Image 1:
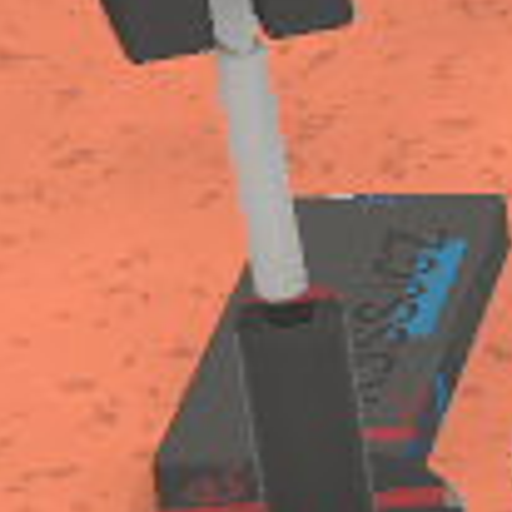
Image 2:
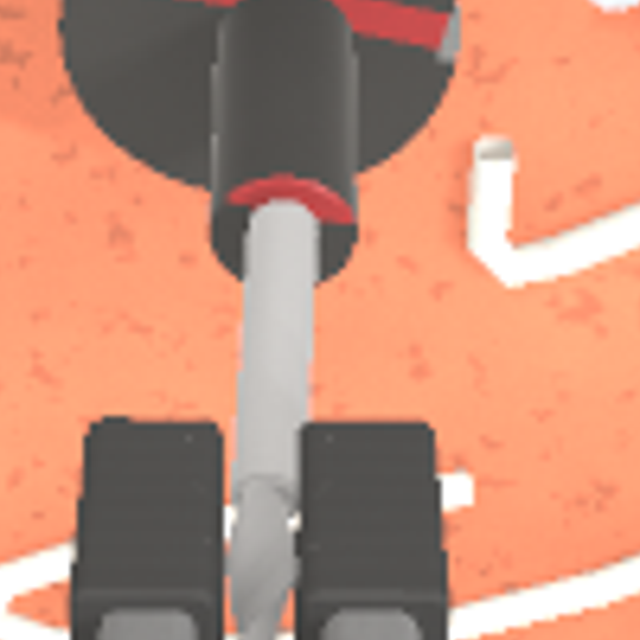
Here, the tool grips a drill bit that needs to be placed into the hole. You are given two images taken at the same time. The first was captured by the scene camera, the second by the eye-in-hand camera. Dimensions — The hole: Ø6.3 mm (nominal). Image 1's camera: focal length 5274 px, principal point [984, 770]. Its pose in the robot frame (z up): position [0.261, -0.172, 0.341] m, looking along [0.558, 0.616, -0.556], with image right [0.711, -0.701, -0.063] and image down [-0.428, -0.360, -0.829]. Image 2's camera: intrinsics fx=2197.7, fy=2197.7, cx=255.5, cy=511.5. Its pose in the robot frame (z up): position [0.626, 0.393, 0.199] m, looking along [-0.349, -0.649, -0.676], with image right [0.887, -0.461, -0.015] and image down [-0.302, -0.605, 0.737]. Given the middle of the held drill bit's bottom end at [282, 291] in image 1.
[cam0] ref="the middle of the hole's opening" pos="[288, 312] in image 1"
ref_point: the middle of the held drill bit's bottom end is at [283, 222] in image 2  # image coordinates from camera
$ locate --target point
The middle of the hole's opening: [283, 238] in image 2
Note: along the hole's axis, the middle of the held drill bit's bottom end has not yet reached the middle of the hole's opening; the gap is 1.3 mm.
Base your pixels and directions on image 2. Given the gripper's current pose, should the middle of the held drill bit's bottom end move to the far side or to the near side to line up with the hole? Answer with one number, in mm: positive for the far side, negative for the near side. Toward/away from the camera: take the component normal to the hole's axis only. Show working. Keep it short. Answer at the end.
Image 2: leading end at [283, 222], hole at [283, 238]
Image 1: leading end at [282, 291], hole at [288, 312]
Let g be the gap along the axis, d the offset away from image 2's camera, and s the offset to the right in image 2
s ≈ 0.0 mm
In image 2 it looks -1.4 mm out along the axis: 0.65 g + 0.76 d = -1.4
In image 1 it looks 2.5 mm out along the axis: 0.88 g - 0.47 d + 0.06 s = 2.5
Solving: g = 1.3 mm, d = -2.9 mm
=> 2.9
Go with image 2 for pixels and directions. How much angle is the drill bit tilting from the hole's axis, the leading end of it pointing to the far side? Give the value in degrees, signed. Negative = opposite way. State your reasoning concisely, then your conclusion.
Leading end at [283, 222]
30 mm back along its center line: [268, 479]
If it were straight, that would be at [280, 472]
The difference has a component of 7.1 px to the far side
At about 8.84 px/mm, that's 7.1 / 8.84 = 0.8 mm
Its tail end leans asin(0.8 / 30) = 2° that way, so its leading end points to the near side
=> -2
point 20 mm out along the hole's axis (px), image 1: [264, 158]
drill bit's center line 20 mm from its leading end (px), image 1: [254, 140]
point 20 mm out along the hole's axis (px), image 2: [281, 397]
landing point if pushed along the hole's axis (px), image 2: [283, 213]
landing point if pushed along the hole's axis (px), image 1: [283, 300]
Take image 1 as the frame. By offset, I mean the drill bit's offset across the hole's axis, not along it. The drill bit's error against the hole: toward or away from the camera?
Away
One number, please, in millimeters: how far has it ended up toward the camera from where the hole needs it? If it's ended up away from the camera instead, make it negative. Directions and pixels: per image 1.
-2.9 mm
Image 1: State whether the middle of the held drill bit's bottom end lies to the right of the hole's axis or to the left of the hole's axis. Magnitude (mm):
0.4 mm left
